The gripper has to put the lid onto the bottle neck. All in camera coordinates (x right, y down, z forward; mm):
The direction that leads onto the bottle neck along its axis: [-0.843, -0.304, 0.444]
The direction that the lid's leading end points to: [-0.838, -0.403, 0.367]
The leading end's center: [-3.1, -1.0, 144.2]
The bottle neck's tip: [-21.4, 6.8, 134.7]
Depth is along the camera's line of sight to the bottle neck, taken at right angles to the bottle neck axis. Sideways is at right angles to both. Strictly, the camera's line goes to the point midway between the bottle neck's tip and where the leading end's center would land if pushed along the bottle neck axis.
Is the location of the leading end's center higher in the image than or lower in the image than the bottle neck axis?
higher

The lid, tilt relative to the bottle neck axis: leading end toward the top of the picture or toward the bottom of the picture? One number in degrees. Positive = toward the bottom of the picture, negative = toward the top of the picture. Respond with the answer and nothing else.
-5

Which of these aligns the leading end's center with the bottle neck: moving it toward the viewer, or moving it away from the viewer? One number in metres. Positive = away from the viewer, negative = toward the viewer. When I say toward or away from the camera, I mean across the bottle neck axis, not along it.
-0.0141

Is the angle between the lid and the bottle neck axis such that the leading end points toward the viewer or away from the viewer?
toward
